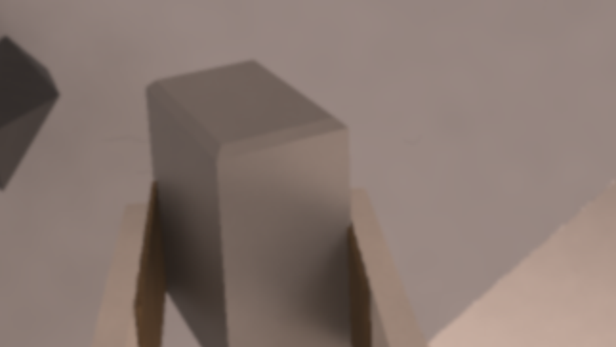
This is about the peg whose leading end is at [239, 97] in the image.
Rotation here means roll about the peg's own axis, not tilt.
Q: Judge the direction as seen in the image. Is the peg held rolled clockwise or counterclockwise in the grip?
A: Counterclockwise
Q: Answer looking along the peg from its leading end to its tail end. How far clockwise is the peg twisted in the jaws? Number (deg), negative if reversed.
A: -22
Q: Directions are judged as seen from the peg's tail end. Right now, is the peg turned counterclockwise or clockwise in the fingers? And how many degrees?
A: 22 degrees clockwise
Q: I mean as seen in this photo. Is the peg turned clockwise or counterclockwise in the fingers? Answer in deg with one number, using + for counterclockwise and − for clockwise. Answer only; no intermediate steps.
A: 22
